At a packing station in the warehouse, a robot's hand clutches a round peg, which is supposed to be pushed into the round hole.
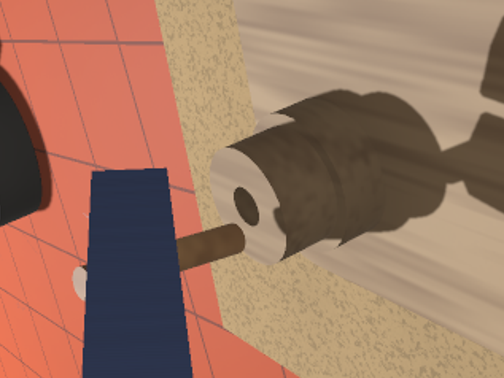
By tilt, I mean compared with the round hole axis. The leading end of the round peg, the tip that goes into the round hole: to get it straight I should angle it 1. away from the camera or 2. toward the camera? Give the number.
2

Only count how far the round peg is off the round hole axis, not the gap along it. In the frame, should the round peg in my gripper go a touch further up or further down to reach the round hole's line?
up

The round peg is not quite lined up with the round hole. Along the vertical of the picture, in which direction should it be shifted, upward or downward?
Upward

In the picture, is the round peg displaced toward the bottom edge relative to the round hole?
Yes

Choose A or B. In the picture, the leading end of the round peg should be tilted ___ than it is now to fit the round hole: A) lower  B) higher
B

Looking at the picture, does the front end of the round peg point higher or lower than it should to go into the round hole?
lower

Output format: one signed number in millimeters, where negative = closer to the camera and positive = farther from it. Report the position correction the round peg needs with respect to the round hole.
2.9
